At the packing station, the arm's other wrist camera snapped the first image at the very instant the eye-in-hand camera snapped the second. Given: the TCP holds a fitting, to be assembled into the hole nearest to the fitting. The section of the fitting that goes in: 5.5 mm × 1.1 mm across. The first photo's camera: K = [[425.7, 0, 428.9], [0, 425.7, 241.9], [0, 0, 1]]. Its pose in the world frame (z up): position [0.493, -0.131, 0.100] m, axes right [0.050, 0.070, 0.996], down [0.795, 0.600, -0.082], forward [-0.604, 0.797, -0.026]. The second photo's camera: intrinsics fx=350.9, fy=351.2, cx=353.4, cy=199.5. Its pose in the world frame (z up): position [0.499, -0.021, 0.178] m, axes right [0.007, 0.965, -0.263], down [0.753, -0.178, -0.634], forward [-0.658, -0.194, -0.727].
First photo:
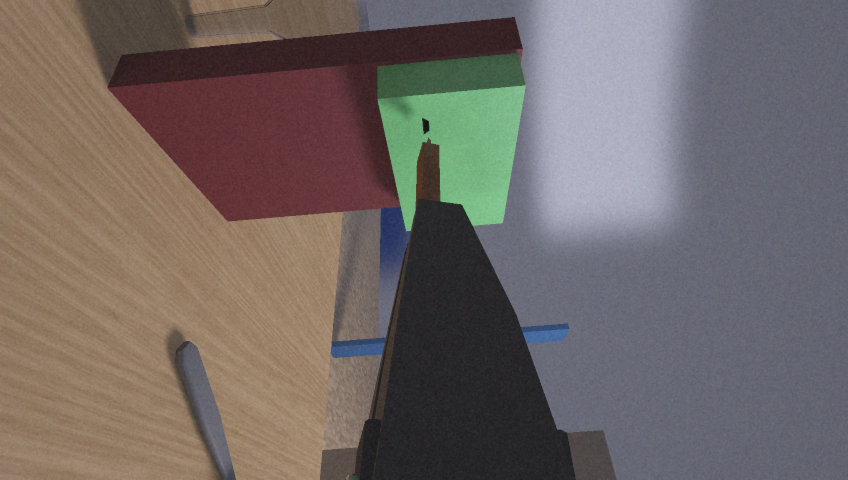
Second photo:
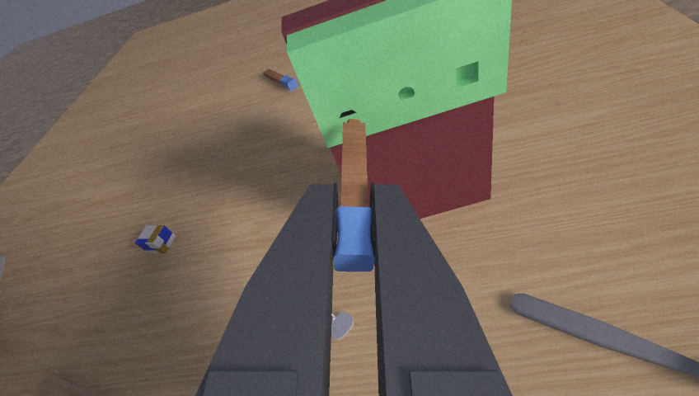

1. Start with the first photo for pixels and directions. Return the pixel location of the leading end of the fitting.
[427, 144]

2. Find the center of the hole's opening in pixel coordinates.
[426, 126]

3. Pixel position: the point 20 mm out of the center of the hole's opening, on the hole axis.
[429, 175]

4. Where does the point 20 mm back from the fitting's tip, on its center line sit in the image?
[427, 188]

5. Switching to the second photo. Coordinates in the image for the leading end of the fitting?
[353, 120]

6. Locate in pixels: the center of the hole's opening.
[347, 113]

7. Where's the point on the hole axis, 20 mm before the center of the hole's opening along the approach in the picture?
[354, 144]

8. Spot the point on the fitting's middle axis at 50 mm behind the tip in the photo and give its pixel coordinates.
[353, 228]

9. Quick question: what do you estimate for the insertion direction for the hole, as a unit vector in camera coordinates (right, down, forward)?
[-0.14, -0.72, 0.68]

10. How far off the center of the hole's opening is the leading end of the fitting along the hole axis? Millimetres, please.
6 mm

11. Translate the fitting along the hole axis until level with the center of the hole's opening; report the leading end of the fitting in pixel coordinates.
[351, 111]

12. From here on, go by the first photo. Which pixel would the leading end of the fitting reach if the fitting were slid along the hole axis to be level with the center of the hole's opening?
[426, 130]

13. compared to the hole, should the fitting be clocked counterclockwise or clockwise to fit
counterclockwise

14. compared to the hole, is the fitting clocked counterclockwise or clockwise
clockwise

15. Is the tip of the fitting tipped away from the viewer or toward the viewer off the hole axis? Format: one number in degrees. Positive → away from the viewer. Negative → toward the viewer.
9.1

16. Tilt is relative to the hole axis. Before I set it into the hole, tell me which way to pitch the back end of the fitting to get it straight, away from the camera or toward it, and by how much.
Away from the camera by 9.1°

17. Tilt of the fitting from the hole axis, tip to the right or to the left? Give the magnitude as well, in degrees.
right, 2.9°

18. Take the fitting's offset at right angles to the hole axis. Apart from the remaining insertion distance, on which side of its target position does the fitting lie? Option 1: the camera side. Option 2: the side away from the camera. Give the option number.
2

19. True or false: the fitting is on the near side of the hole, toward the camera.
False

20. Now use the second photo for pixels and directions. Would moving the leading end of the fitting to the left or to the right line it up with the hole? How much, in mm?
left, 2 mm
